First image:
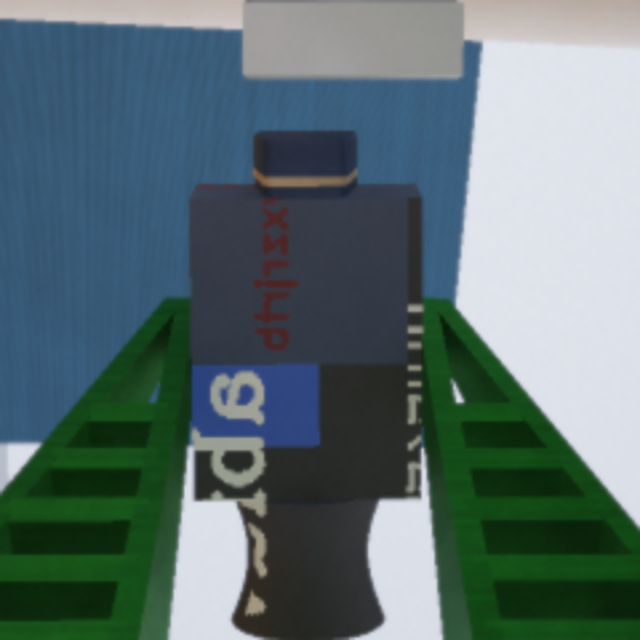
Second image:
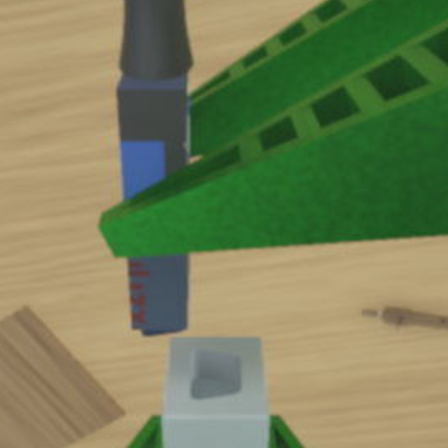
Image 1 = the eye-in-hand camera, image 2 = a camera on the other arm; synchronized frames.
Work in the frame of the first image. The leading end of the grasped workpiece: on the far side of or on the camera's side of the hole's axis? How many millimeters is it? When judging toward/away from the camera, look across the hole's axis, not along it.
far side, 8 mm
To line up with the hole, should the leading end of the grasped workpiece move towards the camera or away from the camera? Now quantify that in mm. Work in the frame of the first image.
towards, 8 mm
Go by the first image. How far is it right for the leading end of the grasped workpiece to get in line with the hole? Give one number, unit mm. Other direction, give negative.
+5
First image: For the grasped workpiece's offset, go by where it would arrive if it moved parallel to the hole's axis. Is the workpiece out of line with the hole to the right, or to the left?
left
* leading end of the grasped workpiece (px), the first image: (305, 135)
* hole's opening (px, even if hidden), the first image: (348, 70)
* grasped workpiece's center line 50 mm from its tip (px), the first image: (308, 569)
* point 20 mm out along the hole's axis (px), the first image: (347, 262)
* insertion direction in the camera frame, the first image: [0.00, -0.99, -0.11]
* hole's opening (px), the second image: (215, 373)
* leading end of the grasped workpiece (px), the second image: (165, 316)
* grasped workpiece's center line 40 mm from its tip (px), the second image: (156, 61)
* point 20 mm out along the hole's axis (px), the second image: (215, 264)
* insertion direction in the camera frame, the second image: [0.00, 0.86, 0.51]
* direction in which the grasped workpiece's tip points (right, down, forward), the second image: [-0.01, 0.86, 0.52]
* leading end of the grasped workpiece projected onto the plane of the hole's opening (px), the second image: (166, 357)
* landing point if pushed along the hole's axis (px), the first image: (305, 62)
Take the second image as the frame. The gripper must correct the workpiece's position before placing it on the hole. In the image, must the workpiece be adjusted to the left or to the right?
To the right
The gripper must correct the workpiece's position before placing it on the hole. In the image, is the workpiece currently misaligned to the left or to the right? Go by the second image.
To the left
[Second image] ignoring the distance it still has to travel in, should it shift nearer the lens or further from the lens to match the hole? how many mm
nearer the lens, 5 mm
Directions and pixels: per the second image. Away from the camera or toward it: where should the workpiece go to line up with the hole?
Toward it
